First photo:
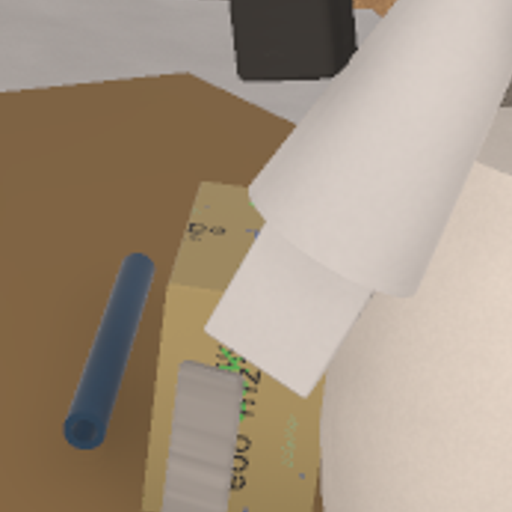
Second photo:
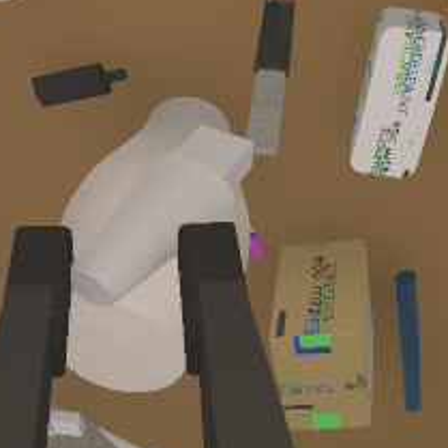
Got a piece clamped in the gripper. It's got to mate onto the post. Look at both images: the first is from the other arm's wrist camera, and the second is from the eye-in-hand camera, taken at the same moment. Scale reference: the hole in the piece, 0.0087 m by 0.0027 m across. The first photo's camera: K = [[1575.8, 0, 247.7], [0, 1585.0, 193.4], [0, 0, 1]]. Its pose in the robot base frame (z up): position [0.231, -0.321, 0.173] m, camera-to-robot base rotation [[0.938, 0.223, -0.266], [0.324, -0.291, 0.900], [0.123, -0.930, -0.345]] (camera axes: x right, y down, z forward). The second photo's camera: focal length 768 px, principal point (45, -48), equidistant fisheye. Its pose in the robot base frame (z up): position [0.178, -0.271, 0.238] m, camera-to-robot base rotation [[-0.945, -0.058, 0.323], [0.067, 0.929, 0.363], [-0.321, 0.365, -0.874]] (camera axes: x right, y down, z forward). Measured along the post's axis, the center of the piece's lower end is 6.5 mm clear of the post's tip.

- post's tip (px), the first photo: (212, 368)
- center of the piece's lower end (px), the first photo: (263, 353)
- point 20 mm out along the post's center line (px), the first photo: (233, 208)
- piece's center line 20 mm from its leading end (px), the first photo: (350, 209)
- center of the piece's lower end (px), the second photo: (226, 145)
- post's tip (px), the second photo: (260, 152)
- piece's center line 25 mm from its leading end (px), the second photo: (167, 208)
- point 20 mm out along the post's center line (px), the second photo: (251, 207)
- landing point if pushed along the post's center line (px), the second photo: (230, 129)
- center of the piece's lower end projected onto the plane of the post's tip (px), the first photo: (256, 405)

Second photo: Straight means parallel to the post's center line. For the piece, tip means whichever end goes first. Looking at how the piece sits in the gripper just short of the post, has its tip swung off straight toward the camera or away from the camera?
Its tip has swung 3° toward the camera.

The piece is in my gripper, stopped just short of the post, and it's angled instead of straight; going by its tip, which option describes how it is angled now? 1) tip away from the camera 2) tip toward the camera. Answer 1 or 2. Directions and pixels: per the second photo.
2

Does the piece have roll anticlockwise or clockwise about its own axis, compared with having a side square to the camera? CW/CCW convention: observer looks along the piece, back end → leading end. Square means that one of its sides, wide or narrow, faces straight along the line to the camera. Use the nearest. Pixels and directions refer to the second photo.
anticlockwise

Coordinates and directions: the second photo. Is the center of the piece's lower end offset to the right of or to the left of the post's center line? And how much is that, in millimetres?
7.9 mm left

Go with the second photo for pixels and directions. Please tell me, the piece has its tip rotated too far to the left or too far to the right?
Too far to the right.

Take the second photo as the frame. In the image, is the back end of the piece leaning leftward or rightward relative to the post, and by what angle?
Leftward, 21°

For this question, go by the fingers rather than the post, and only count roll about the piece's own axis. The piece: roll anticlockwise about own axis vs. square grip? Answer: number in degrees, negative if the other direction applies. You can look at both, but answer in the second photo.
+1

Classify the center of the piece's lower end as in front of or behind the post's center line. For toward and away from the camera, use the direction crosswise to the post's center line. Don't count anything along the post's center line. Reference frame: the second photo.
in front

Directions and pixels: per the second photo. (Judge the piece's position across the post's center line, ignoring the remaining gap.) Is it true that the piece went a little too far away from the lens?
No

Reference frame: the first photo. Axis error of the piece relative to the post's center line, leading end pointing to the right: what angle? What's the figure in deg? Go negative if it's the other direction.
-20

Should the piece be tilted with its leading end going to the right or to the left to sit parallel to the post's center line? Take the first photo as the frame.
right

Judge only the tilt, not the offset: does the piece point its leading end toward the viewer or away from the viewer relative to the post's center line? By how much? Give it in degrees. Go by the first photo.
5 degrees away
